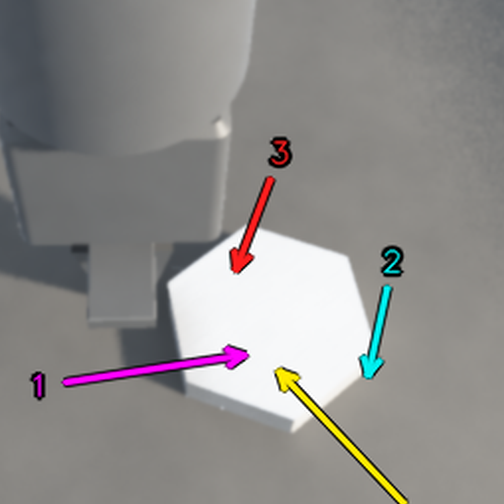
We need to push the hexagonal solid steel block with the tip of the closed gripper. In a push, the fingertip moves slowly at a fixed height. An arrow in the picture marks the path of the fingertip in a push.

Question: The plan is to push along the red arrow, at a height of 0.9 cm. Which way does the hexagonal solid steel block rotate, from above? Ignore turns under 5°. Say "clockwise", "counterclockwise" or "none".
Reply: counterclockwise

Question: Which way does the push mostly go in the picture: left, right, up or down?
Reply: down

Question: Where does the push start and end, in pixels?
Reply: From [270, 179] to [236, 269]
